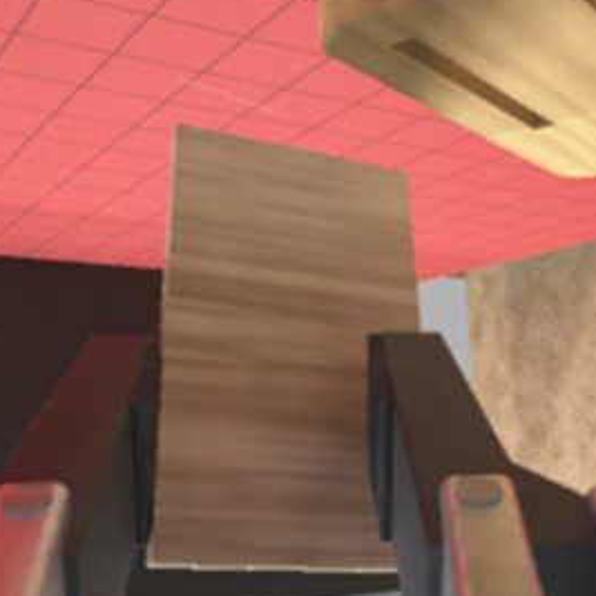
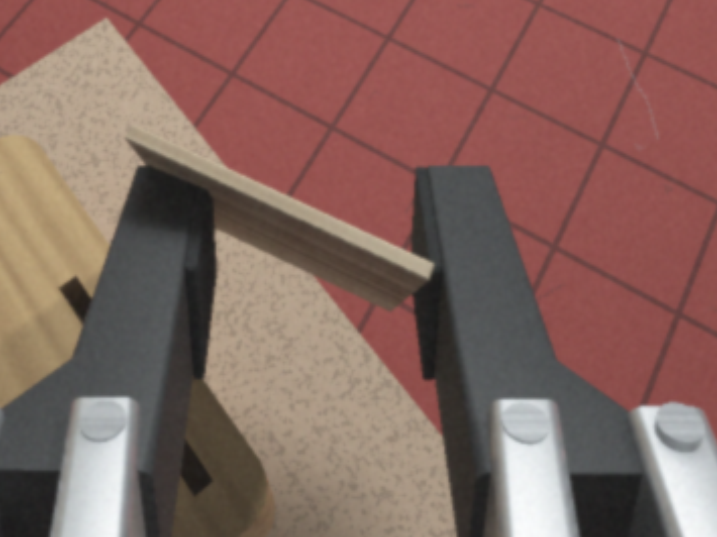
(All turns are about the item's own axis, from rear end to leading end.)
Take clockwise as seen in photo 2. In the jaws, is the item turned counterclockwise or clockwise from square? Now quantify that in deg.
25 degrees clockwise

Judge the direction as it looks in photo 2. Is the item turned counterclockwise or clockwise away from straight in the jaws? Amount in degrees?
25 degrees clockwise

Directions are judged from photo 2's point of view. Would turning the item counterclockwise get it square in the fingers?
yes
